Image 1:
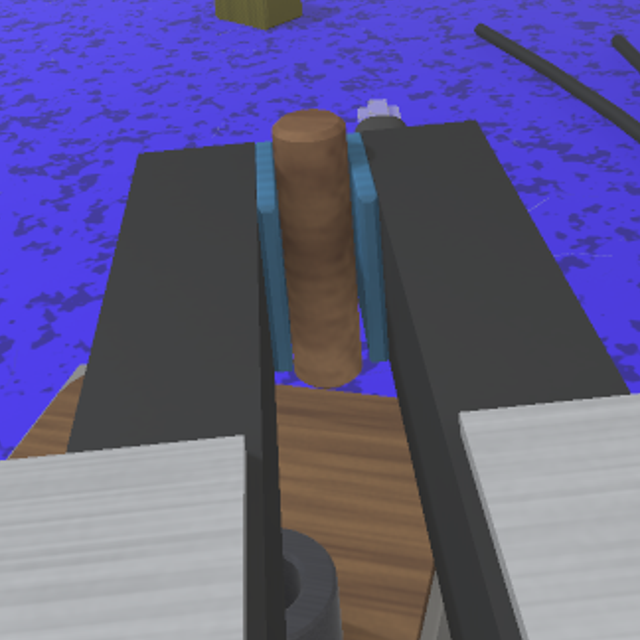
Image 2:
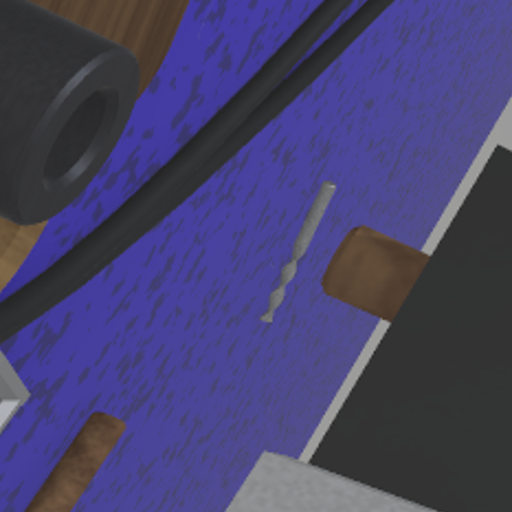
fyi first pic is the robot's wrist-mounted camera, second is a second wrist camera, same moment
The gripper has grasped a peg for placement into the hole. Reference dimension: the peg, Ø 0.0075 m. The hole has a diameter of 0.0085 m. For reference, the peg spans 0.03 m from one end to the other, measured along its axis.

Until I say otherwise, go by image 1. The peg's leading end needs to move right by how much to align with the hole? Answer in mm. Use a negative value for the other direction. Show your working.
Tip at (328, 371), hole at (261, 581)
Gap along the axis ≈ 19.1 mm
Pushed straight in, it lands at (340, 508)
Its miss has a component of 86.5 px right
Scale that way ≈ 8.91 px/mm
Offset = 86.5 / 8.91 = 9.7 mm
=> -9.7
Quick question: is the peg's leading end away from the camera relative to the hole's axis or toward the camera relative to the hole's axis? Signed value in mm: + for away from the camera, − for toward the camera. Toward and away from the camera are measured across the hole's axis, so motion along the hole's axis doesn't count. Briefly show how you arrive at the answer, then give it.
Image 1: tip at (328, 371), hole at (261, 581)
Image 2: tip at (337, 256), hole at (82, 138)
Let g be the gap along the axis, d the offset away from image 1's camera, and s the offset to the right in image 1
s ≈ 9.7 mm
In image 1 it looks 19.6 mm out along the axis: 0.7 g + 0.71 d - 0.04 s = 19.6
In image 2 it looks 22.2 mm out along the axis: 0.95 g + 0.21 d + 0.21 s = 22.2
Solving: g = 19.2 mm, d = 9.2 mm
=> 9.2
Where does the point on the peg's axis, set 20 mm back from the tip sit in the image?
(315, 209)
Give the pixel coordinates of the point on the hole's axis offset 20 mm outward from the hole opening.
(242, 430)
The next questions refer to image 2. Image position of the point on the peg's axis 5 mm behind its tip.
(388, 279)
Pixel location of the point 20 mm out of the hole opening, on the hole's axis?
(328, 250)
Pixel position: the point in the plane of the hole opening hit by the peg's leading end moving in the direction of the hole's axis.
(129, 162)
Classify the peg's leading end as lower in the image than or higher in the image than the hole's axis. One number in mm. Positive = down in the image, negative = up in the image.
0.2
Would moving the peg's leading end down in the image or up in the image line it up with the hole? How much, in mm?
Up, 0.2 mm
